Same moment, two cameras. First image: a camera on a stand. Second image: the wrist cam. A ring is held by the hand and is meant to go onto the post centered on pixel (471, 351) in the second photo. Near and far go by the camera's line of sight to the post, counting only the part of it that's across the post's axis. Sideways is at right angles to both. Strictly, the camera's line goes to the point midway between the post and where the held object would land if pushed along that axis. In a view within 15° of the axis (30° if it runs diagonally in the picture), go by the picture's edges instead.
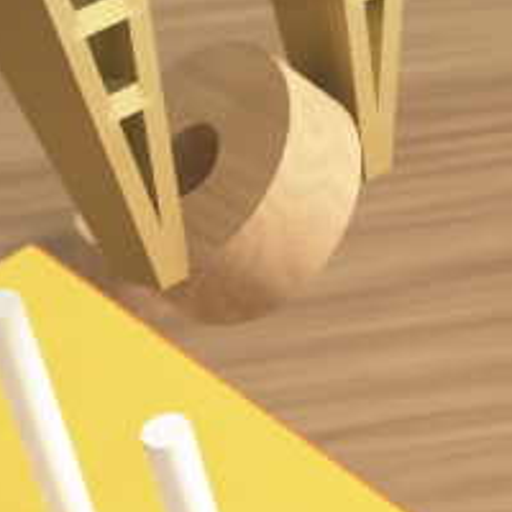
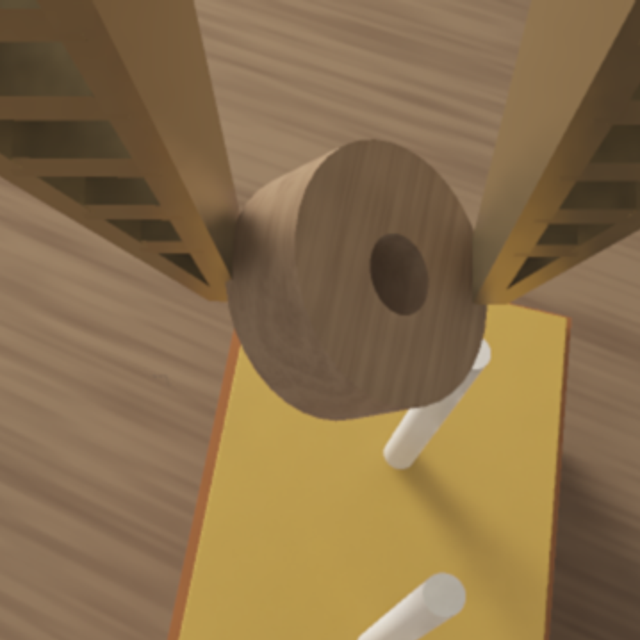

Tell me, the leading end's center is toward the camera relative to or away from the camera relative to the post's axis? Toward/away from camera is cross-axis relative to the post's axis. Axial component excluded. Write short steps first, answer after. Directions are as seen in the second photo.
The second photo: leading end at (326, 298), post at (471, 351)
The first photo: leading end at (261, 208), post at (165, 430)
Let g be the gap along the axis, d the offset away from the second photo's camera, and s the offset to the right in the second photo
s ≈ -22.8 mm
In the second photo it looks -5.3 mm out along the axis: 0.54 g + 0.83 d + 0.11 s = -5.3
In the first photo it looks 24.2 mm out along the axis: 0.77 g - 0.64 d - 0.09 s = 24.2
Solving: g = 16.9 mm, d = -14.3 mm
So: toward
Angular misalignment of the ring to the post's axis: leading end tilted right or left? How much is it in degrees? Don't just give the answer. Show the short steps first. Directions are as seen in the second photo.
Leading end at (326, 298)
10 mm back along its center line: (376, 282)
If it were straight, that would be at (340, 259)
The difference has a component of 41.5 px right
At about 7.69 px/mm, that's 41.5 / 7.69 = 5.4 mm
Its rear end leans asin(5.4 / 10) = 33° that way, so its leading end points left
So: 33° left
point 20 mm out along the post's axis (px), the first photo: (129, 314)
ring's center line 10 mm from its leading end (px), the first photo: (211, 175)
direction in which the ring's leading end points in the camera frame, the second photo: [-0.66, 0.07, 0.75]
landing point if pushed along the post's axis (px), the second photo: (307, 353)
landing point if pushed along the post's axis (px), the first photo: (287, 307)
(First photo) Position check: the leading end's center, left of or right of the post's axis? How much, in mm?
20.1 mm right
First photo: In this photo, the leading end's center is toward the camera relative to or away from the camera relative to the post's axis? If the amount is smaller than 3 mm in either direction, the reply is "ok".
away
